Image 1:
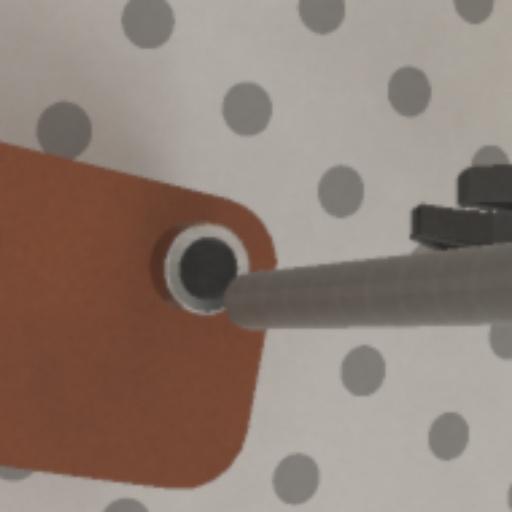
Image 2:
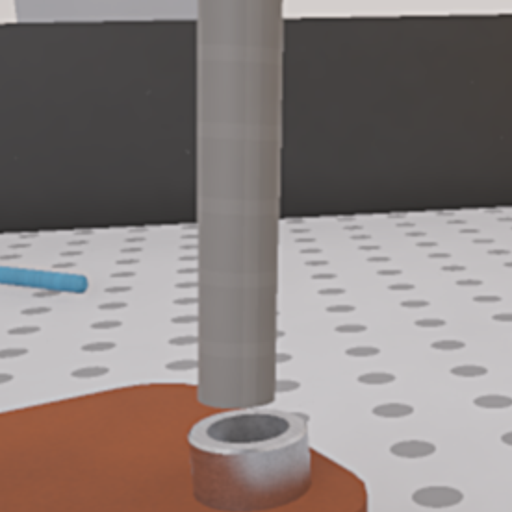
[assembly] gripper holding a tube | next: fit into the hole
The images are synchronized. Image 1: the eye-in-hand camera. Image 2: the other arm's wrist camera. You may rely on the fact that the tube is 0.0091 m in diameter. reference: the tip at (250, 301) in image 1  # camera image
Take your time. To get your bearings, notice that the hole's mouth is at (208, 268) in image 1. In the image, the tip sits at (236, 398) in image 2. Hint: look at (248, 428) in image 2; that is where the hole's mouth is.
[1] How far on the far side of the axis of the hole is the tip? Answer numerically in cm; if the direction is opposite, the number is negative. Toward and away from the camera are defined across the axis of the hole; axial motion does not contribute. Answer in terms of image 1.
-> 0.55
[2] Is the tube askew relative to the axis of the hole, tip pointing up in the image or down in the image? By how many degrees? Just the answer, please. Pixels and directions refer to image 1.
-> 5.8° down
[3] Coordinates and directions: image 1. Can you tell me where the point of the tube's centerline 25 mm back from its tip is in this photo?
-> (320, 296)
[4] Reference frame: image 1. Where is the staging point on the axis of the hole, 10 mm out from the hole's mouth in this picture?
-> (232, 272)
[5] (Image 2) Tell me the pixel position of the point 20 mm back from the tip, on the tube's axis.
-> (238, 228)
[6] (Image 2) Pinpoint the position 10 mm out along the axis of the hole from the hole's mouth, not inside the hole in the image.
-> (242, 352)
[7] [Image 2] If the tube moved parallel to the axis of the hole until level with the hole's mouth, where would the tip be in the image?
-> (240, 448)
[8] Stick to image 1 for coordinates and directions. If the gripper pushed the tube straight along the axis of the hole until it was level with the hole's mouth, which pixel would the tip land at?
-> (234, 298)
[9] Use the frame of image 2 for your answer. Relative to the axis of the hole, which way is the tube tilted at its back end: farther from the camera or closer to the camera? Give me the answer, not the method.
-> farther
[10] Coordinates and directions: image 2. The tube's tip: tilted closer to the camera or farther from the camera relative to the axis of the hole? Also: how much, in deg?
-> 3.4° closer
